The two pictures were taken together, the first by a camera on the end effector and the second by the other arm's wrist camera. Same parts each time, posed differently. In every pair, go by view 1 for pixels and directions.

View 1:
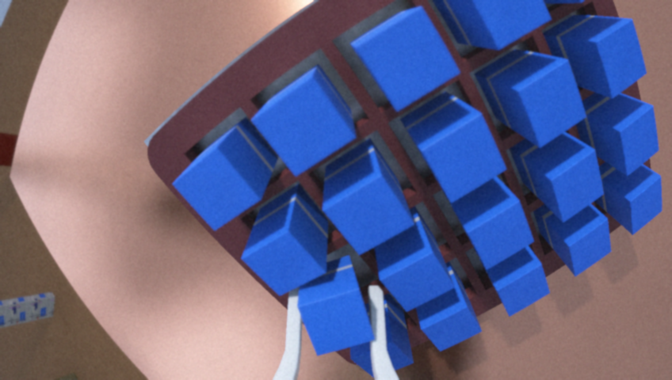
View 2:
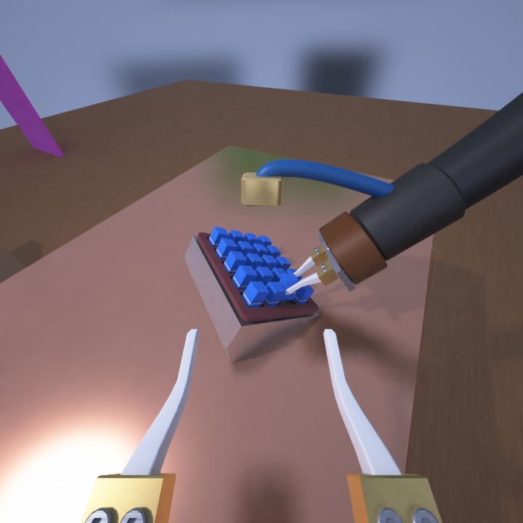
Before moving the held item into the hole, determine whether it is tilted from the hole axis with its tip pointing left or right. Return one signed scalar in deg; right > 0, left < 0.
-3
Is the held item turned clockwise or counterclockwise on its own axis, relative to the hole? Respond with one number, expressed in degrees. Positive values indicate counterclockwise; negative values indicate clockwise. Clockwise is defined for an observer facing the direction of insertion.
-18
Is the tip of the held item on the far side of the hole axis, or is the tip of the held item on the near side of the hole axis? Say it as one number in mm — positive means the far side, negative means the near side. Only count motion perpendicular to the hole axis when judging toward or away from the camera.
-1.8
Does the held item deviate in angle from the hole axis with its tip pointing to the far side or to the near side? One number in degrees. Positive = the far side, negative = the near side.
+19
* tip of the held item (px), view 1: [332, 283]
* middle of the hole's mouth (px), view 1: [339, 280]

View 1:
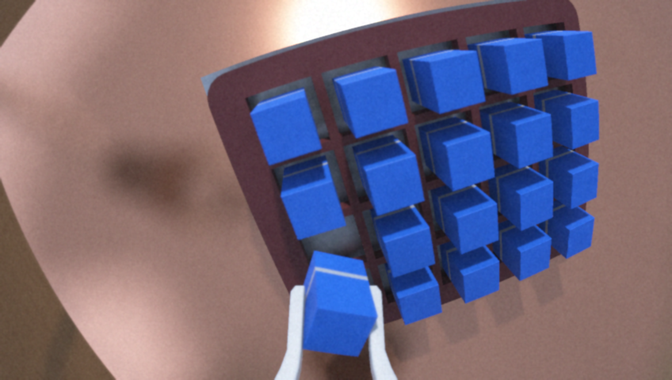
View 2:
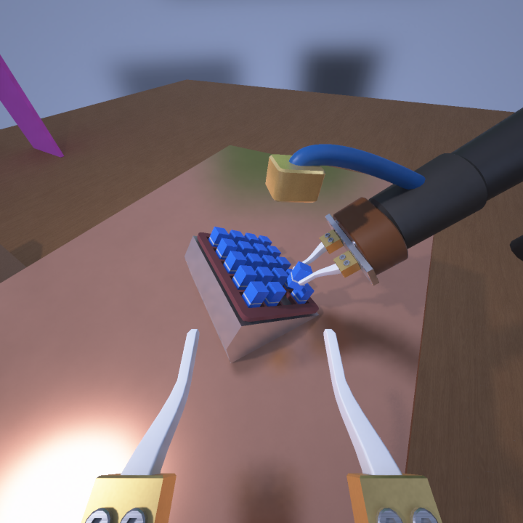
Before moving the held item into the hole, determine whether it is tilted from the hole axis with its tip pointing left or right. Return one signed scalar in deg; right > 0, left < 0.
+1
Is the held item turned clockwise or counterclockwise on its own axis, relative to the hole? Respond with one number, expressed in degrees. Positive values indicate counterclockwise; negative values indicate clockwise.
-33
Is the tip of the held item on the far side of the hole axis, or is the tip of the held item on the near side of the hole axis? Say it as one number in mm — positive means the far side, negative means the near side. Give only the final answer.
-3.7
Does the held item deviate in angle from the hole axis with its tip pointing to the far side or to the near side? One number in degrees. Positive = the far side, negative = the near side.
+1
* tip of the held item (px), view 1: [331, 275]
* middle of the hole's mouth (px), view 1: [332, 247]

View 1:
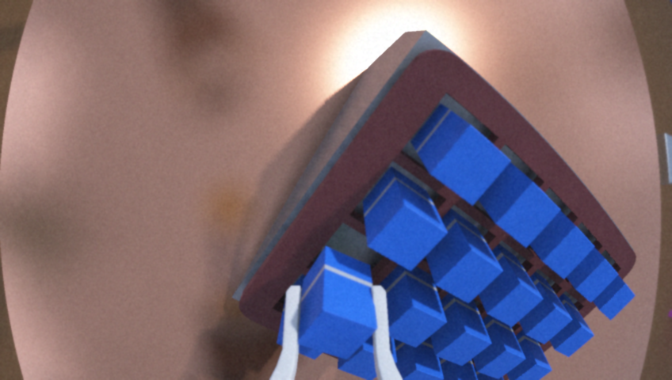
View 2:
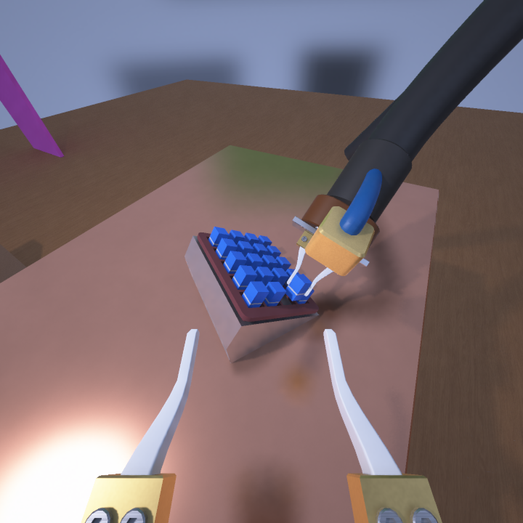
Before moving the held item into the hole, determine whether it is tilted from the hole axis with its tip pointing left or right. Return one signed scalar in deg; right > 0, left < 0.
-1
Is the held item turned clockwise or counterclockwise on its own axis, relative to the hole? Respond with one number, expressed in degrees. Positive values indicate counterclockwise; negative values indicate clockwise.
+6
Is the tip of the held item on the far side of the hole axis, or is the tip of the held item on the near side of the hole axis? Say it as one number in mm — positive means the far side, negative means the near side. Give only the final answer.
-2.2
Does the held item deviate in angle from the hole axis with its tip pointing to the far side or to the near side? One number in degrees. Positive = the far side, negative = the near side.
-1
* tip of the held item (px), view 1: [336, 272]
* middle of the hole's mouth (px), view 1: [350, 261]

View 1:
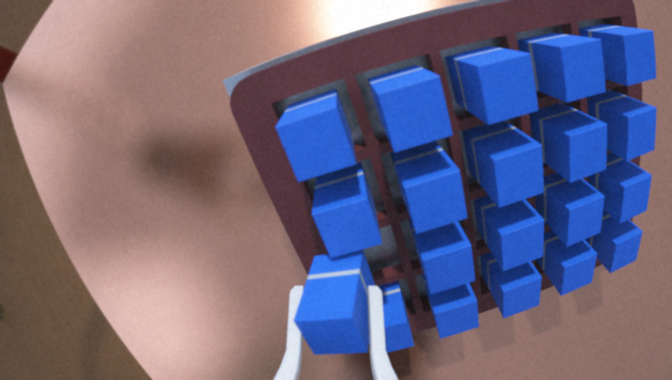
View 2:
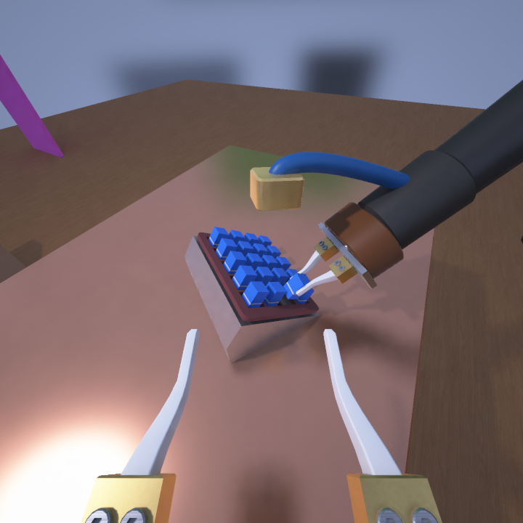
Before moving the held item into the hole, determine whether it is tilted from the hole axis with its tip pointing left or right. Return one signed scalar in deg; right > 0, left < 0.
+10
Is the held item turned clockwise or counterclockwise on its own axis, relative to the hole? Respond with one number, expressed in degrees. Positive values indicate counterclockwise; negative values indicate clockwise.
-1
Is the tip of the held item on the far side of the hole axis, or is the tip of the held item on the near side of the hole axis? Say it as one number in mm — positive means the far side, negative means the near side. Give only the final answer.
-6.1
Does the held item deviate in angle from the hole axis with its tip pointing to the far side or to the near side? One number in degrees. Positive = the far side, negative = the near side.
-2
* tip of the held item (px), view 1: [345, 270]
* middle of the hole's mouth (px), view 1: [368, 258]
